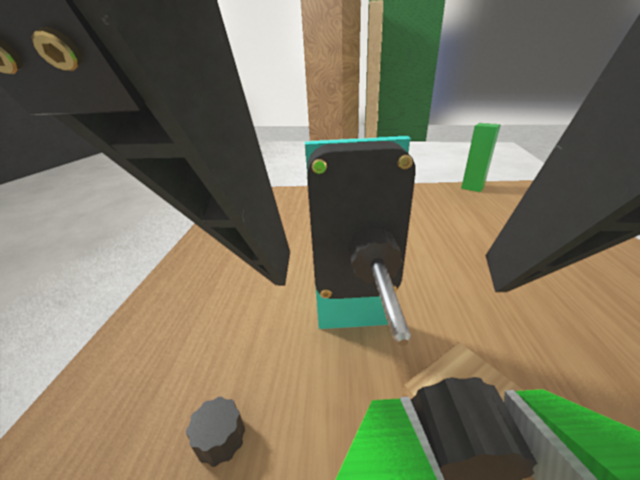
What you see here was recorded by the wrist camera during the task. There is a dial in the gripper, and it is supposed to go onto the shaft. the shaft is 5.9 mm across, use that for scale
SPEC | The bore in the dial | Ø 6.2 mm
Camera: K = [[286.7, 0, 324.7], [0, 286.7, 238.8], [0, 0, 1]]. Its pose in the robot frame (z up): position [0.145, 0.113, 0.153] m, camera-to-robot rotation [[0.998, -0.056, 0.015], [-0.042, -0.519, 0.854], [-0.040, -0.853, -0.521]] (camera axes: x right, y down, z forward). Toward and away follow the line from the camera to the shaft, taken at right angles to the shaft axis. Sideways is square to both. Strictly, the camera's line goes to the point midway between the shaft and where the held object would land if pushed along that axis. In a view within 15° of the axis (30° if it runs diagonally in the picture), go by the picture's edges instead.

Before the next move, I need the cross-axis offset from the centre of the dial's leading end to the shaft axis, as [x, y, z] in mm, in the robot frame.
[-5.5, 0.0, -3.0]
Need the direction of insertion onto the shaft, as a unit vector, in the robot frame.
[0.00, 1.00, 0.00]
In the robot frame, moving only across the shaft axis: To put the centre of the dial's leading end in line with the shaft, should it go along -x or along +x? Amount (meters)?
-x, 0.0055 m
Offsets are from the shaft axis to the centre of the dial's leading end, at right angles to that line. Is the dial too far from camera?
No
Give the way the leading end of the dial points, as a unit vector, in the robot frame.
[0.00, 1.00, 0.03]
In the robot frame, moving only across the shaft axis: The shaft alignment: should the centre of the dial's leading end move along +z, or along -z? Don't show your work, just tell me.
-z
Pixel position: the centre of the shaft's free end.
(403, 342)
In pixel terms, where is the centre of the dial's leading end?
(450, 402)
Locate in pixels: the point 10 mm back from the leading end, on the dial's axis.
(469, 449)
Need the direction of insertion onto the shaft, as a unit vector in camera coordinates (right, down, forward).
[-0.04, -0.52, 0.85]
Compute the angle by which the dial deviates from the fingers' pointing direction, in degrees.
22°
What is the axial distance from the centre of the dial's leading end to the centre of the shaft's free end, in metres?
0.0206 m
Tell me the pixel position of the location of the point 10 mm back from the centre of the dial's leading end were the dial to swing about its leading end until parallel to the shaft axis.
(469, 449)
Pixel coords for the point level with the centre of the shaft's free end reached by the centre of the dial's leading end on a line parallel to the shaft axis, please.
(422, 335)
